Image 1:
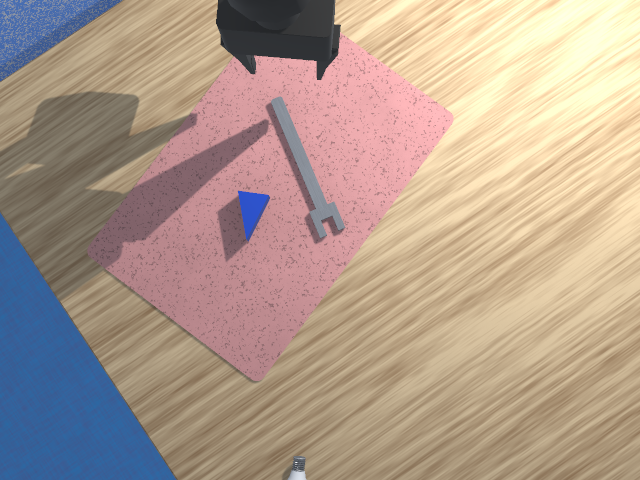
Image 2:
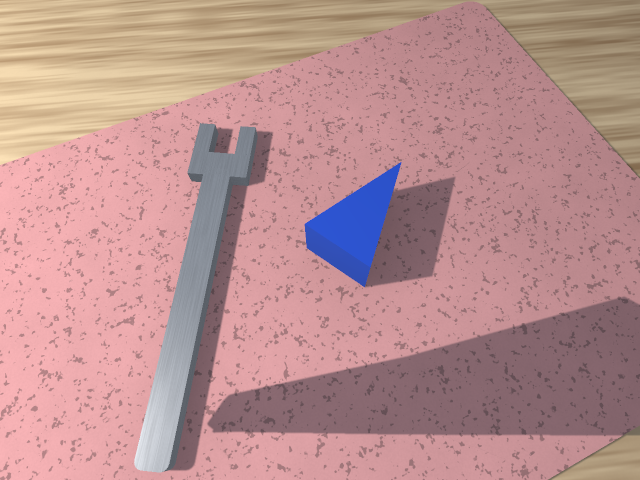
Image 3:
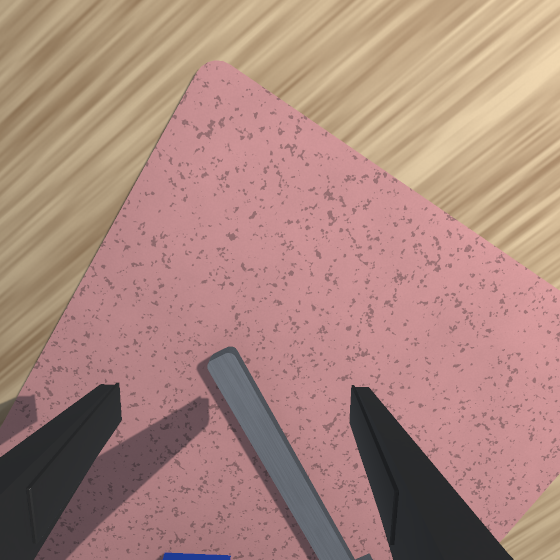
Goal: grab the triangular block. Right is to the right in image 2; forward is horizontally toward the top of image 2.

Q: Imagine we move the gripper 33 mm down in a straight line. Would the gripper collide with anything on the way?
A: No
